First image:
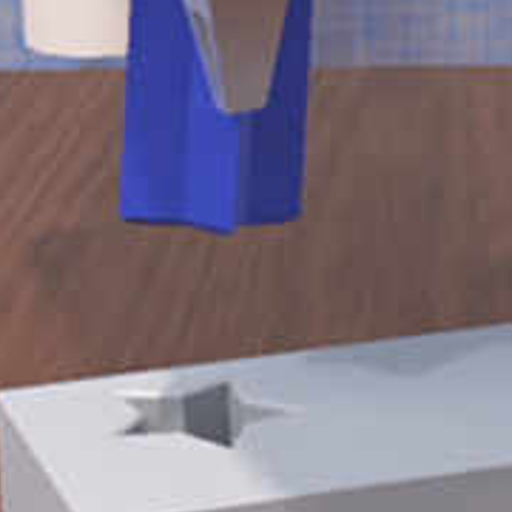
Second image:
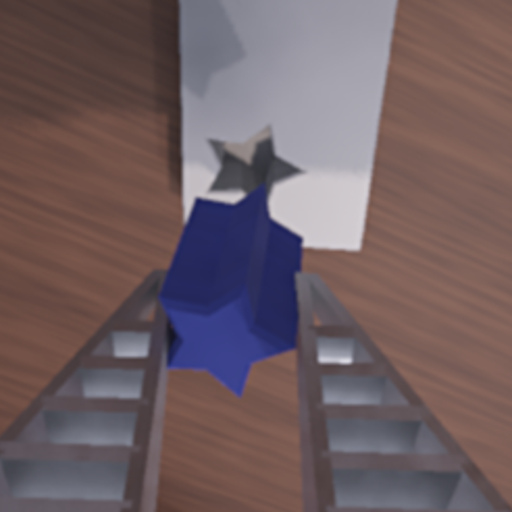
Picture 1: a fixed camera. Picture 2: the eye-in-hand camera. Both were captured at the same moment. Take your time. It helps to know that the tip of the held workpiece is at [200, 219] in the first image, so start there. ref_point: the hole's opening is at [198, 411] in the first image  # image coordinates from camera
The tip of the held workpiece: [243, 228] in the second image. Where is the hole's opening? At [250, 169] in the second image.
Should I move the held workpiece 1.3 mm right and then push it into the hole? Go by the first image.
No. That move goes the wrong way. Tilt the held workpiece's tail end 5° left and 5° to the near side, pivoting on its leading end. Move the held workpiece 1.3 mm left. Then push it straight in.
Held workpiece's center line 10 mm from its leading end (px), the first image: [204, 146]
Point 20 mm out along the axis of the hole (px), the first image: [192, 271]
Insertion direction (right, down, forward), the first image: [0.05, 0.98, 0.16]
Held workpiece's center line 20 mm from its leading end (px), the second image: [232, 280]
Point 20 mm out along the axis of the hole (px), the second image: [245, 214]
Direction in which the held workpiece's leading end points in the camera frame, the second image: [0.13, -0.42, 0.90]
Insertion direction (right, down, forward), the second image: [0.08, -0.52, 0.85]
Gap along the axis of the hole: 27.2 mm
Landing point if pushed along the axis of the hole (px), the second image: [250, 164]
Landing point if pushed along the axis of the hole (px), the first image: [207, 409]
